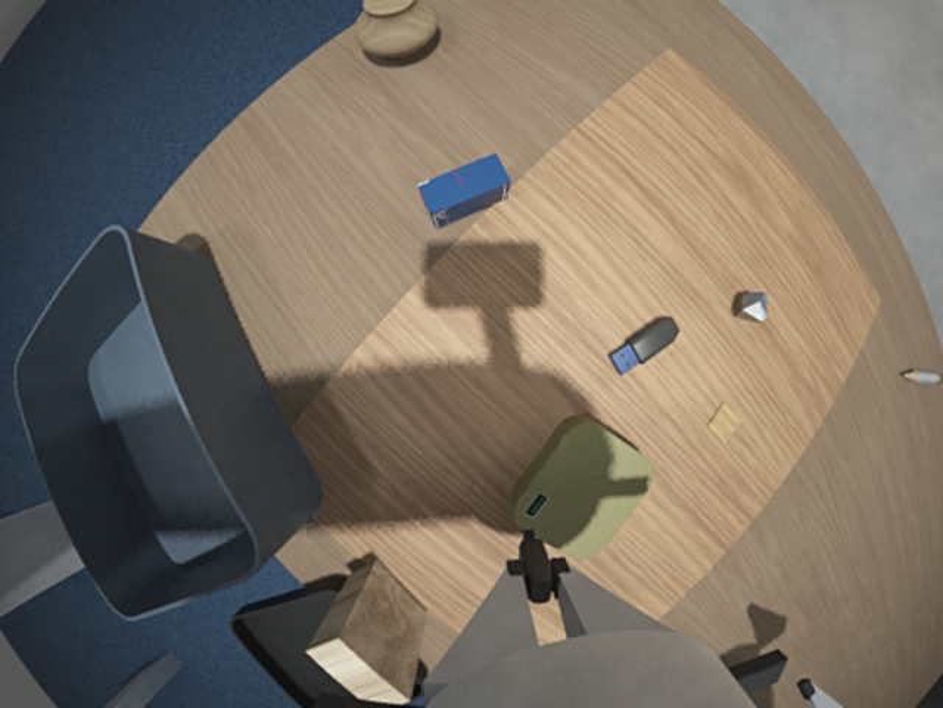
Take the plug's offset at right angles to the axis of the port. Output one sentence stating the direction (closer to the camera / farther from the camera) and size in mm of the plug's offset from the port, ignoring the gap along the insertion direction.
The plug is 5 mm farther from the camera.
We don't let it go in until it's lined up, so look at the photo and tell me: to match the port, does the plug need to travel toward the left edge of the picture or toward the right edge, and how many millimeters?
Toward the right edge, 8 mm
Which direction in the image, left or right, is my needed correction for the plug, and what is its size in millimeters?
Right, 8 mm
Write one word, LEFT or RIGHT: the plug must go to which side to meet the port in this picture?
RIGHT
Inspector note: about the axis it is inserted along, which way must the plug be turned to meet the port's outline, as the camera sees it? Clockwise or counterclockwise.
clockwise
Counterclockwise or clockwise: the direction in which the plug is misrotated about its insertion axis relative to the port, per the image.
counterclockwise
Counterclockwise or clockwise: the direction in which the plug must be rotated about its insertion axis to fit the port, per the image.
clockwise
